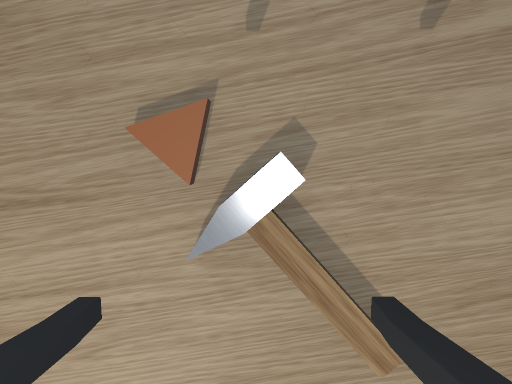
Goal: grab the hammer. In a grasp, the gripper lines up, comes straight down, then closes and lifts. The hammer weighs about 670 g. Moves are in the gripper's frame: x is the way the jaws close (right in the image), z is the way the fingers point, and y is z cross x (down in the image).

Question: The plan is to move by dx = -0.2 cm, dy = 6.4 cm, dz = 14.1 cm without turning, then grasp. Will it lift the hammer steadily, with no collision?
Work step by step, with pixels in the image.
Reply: Open fingertips: [182, 300] and [309, 300]
Their height above the table: 1.3 cm
Way in: a finger hits the hammer at [321, 299].
Answer: No
